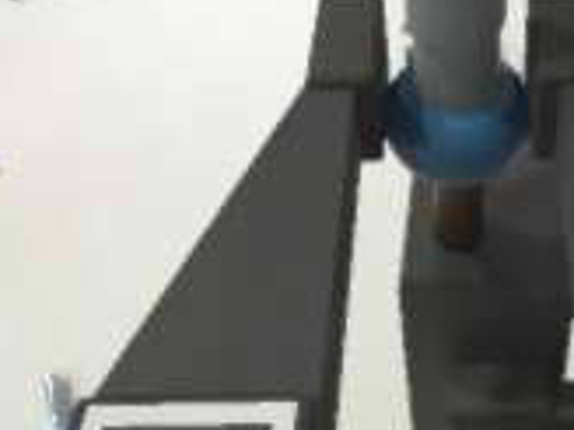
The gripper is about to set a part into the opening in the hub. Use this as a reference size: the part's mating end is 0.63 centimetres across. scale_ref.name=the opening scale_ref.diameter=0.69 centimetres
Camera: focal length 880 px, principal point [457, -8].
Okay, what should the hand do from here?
It's lined up and straight, so slide it straight in.
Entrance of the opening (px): [459, 230]
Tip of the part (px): [459, 229]
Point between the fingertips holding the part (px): [456, 32]
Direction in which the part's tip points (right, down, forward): [0.01, 0.77, 0.63]
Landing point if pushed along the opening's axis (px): [459, 230]
